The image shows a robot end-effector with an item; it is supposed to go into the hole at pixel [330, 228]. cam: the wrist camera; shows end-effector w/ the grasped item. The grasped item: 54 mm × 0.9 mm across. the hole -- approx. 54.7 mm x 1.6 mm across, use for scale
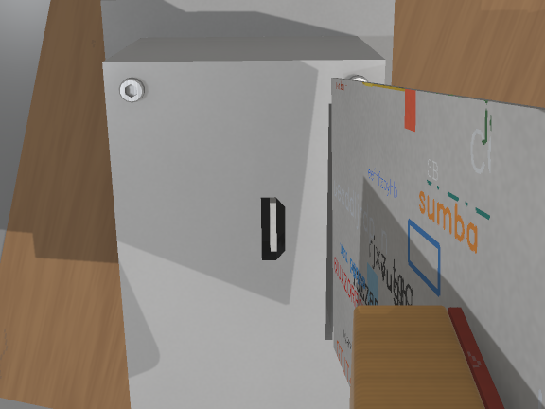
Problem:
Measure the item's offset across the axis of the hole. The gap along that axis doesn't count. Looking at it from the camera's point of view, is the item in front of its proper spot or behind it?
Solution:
front

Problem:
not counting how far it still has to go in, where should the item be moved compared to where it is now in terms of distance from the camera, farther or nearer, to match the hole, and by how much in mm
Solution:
farther, 7 mm

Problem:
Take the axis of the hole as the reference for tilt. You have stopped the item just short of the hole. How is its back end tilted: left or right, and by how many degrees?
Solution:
Right, 7°

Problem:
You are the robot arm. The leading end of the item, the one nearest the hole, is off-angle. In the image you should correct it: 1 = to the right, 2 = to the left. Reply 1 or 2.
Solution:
1

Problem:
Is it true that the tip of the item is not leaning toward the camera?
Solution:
Yes

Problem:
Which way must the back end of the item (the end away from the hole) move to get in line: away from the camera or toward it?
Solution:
Away from the camera
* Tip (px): (334, 214)
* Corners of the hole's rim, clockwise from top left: (328, 106), (336, 106), (332, 337), (325, 337)
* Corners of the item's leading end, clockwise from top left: (331, 84), (335, 84), (337, 339), (333, 339)
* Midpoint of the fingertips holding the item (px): (470, 366)
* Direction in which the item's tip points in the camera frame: [-0.12, -0.09, 0.99]
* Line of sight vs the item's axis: 18 degrees

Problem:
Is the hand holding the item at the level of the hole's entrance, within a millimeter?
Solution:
No
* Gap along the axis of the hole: 8 mm
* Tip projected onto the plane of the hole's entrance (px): (329, 198)
